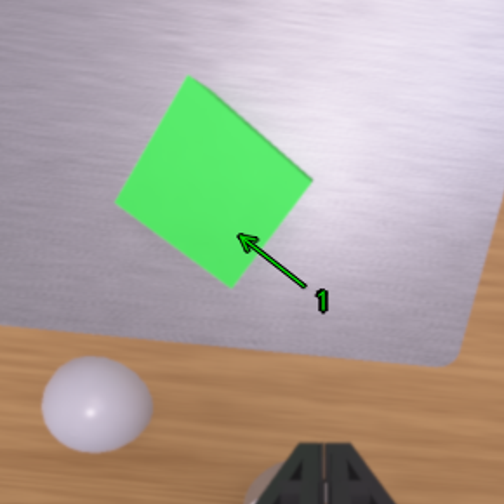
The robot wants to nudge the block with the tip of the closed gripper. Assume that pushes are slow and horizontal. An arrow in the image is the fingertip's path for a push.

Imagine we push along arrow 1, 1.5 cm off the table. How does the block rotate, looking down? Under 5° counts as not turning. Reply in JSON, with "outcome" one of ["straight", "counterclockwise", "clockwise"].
{"outcome": "clockwise"}
